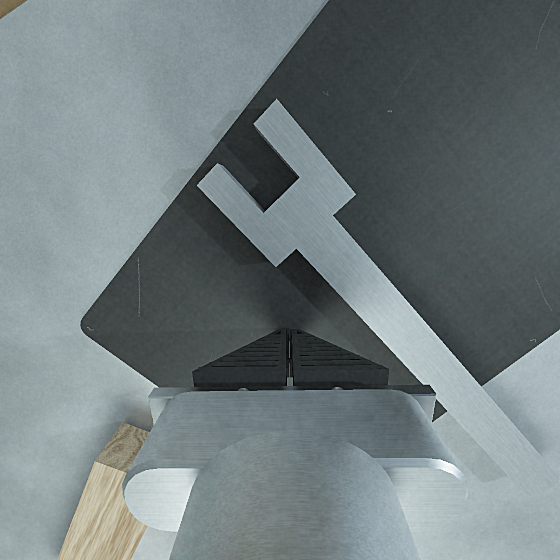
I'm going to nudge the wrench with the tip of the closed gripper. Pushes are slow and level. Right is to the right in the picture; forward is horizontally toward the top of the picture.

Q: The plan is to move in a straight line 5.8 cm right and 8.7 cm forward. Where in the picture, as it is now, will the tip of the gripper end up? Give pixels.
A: (411, 175)

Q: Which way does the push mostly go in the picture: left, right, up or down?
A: up

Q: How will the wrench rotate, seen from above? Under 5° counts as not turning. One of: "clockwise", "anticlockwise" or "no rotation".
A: clockwise

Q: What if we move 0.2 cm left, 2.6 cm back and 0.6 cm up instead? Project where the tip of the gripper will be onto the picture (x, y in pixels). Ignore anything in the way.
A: (285, 383)
